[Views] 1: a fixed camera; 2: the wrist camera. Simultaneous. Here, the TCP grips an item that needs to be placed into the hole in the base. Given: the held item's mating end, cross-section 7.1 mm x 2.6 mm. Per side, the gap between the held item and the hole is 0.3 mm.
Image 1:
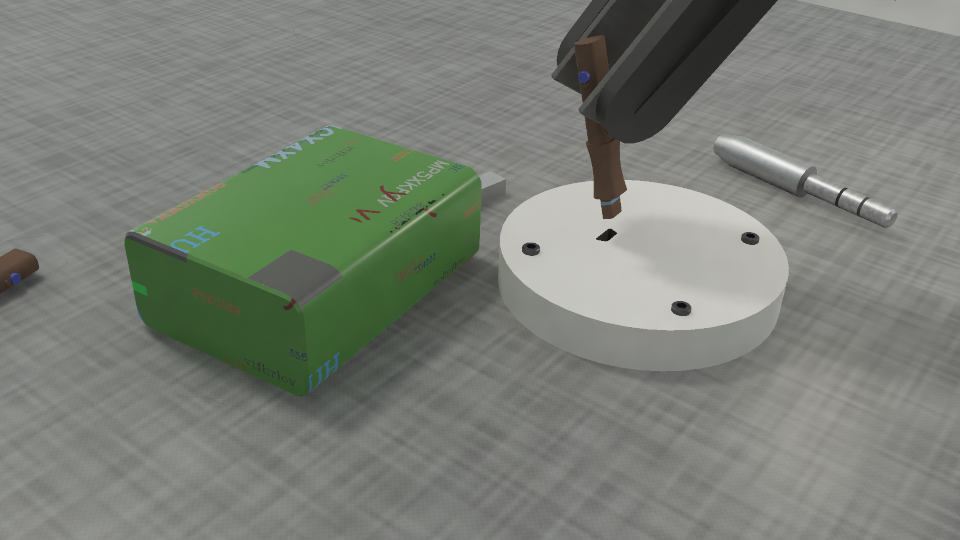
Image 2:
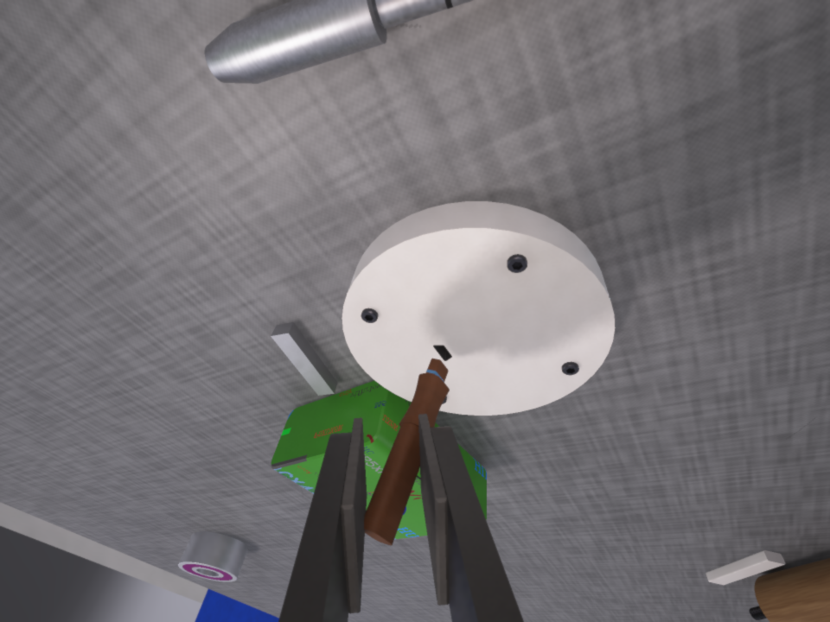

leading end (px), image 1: [613, 214]
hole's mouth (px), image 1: [607, 235]
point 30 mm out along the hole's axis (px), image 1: [619, 133]
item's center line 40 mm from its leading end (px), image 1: [593, 67]
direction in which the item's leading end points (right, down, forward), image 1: [0.18, 0.90, 0.39]
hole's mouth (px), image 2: [443, 352]
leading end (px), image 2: [441, 365]
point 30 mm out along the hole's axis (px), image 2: [434, 443]
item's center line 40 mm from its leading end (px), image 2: [387, 505]
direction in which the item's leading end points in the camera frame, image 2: [0.35, -0.73, 0.59]
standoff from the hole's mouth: 6 mm
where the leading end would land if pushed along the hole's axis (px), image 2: [442, 349]
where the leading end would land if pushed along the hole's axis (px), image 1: [610, 234]
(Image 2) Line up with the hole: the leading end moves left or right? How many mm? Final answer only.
0 mm
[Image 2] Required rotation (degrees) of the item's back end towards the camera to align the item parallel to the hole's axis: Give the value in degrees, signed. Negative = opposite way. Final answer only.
8
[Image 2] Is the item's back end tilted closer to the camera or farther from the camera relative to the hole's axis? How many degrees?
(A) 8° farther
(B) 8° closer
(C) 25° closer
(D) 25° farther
A
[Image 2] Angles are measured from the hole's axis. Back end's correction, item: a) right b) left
a
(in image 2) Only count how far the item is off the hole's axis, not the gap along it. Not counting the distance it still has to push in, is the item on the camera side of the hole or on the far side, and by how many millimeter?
On the camera side, 1 mm.
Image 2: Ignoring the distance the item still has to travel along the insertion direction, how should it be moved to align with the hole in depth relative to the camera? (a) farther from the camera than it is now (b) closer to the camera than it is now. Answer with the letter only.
a
